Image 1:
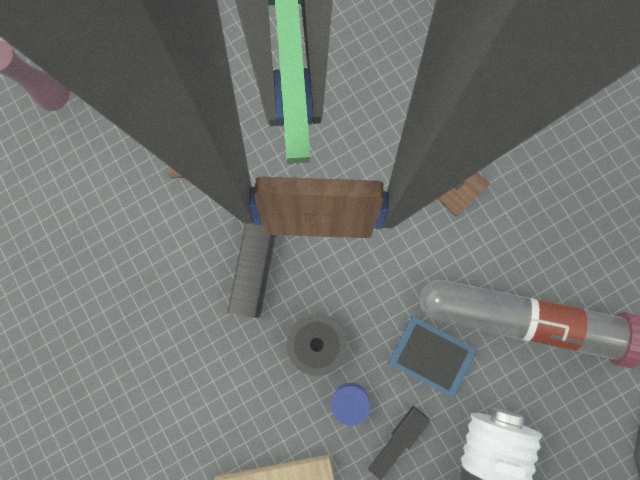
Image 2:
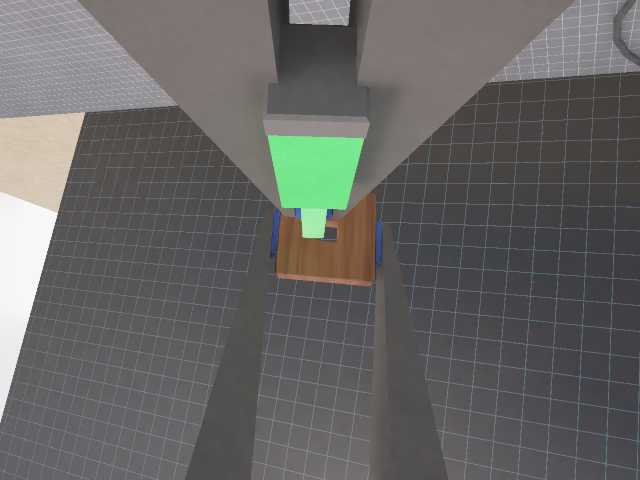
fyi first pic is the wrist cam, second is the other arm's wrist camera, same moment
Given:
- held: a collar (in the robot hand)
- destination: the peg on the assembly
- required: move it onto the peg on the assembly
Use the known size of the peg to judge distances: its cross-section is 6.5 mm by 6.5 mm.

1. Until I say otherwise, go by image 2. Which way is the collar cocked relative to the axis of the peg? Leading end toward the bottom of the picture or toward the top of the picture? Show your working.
Leading end at (327, 231)
10 mm back along its center line: (323, 242)
If it were straight, that would be at (327, 237)
The difference has a component of 5.7 px toward the bottom of the picture
At about 2.77 px/mm, that's 5.7 / 2.77 = 2.1 mm
Its tail end leans asin(2.1 / 10) = 12° that way, so its leading end points toward the top of the picture
Answer: Up
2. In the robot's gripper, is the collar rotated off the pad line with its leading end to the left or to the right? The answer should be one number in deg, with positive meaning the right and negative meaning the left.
0
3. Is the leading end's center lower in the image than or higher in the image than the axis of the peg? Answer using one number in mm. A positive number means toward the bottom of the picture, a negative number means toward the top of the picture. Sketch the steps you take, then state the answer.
Leading end at (327, 231), peg at (313, 227)
Gap along the axis ≈ 12.1 mm
Pushed straight on, it lands at (329, 222)
Its miss has a component of 4.9 px toward the top of the picture
Scale that way ≈ 3.1 px/mm
Offset = 4.9 / 3.1 = 1.6 mm
Answer: -1.6
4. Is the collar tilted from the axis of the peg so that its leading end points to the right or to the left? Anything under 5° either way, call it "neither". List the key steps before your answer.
Leading end at (327, 231)
10 mm back along its center line: (323, 242)
If it were straight, that would be at (327, 237)
The difference has a component of 3.6 px to the left
At about 2.82 px/mm, that's 3.6 / 2.82 = 1.3 mm
Its tail end leans asin(1.3 / 10) = 7° that way, so its leading end points to the right
Answer: Right
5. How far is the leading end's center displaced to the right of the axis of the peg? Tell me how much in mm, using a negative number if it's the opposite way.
5.0
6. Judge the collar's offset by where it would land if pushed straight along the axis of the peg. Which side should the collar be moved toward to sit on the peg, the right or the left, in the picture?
left
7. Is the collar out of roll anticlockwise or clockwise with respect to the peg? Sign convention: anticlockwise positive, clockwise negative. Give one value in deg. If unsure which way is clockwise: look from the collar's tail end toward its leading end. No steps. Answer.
2
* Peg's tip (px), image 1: (298, 160)
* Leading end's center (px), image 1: (318, 202)
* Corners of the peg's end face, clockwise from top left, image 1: (287, 158), (310, 156), (309, 162), (287, 164)
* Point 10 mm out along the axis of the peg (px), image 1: (301, 195)
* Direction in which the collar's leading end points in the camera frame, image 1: [0.03, -0.95, 0.31]
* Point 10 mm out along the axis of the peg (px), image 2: (313, 234)
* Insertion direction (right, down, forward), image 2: [0.02, -0.20, -0.98]
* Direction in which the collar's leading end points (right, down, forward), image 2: [0.14, -0.39, -0.91]
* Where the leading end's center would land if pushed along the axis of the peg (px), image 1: (315, 160)
